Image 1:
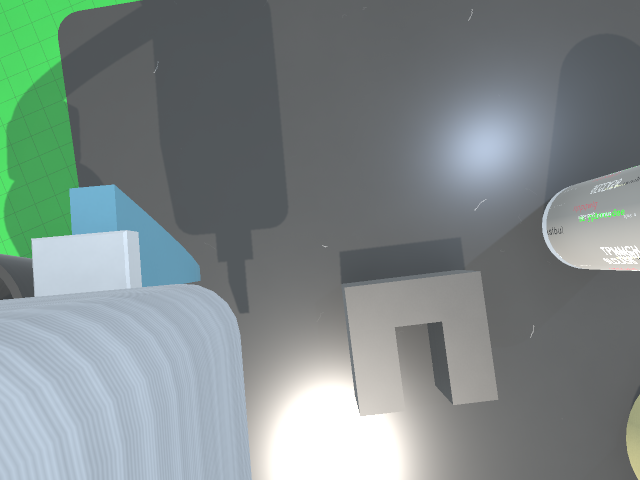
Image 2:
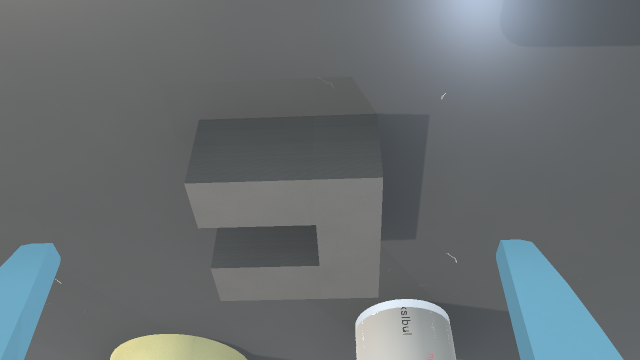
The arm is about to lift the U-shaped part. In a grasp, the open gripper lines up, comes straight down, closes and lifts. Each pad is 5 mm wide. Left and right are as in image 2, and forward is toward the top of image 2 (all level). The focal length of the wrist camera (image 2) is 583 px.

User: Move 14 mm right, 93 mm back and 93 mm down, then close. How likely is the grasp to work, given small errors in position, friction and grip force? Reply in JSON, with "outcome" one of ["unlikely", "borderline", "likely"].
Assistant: {"outcome": "likely"}

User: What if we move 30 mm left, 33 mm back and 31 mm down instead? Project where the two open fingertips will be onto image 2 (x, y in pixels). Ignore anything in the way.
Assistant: (20, 230) and (327, 228)

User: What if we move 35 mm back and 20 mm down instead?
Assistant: (127, 273) and (450, 271)
